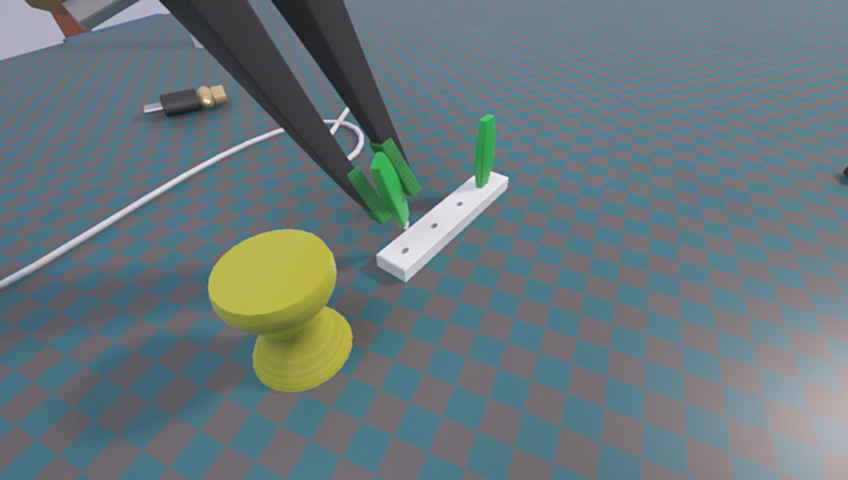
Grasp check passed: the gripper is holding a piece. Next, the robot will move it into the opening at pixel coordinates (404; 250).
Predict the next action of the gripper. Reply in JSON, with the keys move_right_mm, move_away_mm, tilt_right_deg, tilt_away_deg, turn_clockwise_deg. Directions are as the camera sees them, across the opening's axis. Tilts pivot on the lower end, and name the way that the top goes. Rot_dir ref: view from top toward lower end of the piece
{"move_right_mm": -2.2, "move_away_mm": -11.1, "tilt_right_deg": 11, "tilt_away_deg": 15, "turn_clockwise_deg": 24}
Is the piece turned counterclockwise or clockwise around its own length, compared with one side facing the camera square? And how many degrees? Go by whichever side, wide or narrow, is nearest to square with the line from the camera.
Hard to tell from this view: somewhere between 54° clockwise and 19° clockwise. I'd look again from closer, or from another side.
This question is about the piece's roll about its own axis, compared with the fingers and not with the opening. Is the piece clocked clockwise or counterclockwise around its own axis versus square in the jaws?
Counterclockwise
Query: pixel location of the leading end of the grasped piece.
(406, 227)
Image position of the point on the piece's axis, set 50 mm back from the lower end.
(380, 166)
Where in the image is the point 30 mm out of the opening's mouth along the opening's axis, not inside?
(400, 207)
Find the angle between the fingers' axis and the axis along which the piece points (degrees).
21°
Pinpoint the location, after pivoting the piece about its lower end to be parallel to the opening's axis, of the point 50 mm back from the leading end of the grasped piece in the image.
(400, 146)
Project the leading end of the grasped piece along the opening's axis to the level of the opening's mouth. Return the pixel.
(407, 237)
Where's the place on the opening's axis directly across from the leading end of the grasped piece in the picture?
(403, 241)
